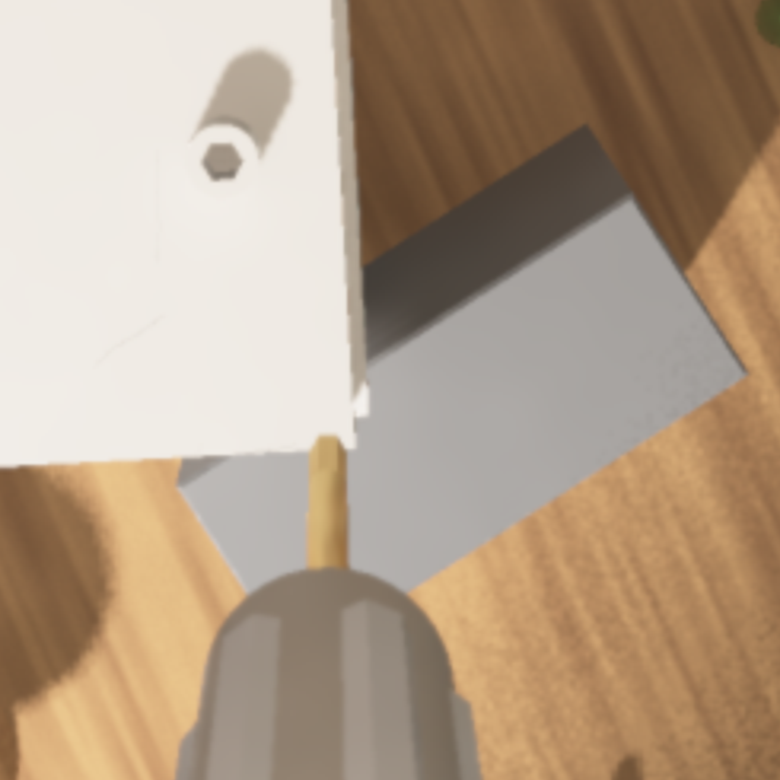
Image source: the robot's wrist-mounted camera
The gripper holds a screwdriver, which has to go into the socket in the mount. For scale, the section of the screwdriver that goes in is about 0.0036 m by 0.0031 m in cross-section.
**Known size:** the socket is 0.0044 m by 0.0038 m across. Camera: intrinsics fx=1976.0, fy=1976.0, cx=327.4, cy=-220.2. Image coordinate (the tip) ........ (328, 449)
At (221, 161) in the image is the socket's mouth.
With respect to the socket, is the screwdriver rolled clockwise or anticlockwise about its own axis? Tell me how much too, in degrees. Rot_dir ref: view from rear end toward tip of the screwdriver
3° clockwise
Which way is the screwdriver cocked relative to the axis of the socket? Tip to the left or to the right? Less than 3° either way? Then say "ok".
ok
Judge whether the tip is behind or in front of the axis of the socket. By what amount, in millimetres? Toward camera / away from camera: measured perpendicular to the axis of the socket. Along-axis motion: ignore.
25.4 mm behind
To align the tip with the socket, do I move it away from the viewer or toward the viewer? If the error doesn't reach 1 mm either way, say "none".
toward
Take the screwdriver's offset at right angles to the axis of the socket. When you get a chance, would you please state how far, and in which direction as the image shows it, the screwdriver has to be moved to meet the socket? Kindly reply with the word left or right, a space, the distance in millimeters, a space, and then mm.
left 13.8 mm
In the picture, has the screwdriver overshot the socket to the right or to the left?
It has overshot to the right.
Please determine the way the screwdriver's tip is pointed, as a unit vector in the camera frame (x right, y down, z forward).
[0.00, -0.02, 1.00]
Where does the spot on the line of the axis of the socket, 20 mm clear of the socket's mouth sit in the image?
(208, 207)
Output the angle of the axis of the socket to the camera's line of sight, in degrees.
12
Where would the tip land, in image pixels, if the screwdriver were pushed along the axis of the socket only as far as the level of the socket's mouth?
(328, 426)
